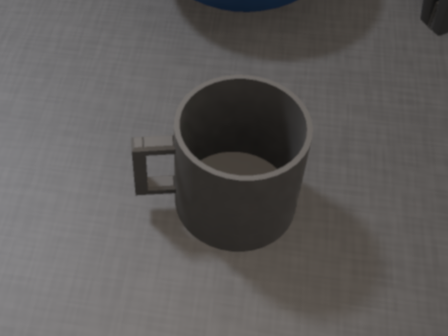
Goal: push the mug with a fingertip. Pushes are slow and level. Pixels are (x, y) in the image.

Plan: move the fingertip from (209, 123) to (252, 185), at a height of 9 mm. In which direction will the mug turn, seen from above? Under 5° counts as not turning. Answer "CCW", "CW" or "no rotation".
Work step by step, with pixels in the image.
In the image, it goes mostly down.
The center of mass is at (229, 171). Projected to the push's height, it's at (227, 192).
The push's line passes right of the center of mass.
Pushing down, right of the center of mass, turns it clockwise.
Answer: CW
